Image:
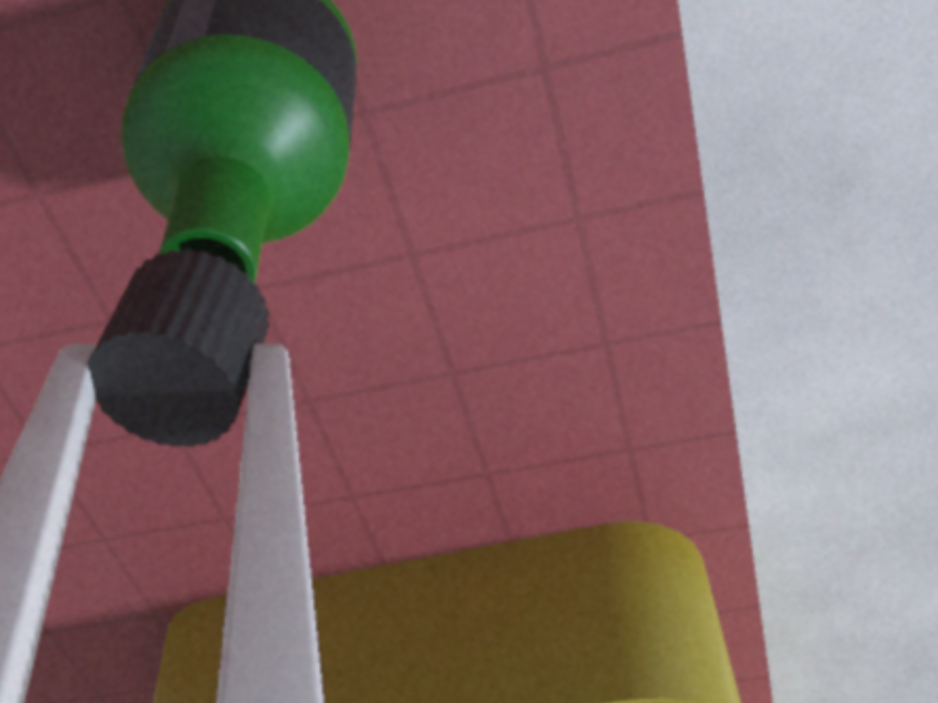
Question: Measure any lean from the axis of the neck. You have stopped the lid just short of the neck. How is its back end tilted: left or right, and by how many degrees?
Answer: Left, 7°
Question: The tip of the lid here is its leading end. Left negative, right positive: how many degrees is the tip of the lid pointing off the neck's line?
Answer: 7°
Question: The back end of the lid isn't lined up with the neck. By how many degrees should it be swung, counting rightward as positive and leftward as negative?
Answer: +7°
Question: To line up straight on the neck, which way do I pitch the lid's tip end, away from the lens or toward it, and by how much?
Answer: Away from the lens, 2°
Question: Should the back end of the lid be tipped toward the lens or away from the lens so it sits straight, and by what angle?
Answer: Toward the lens, 2°
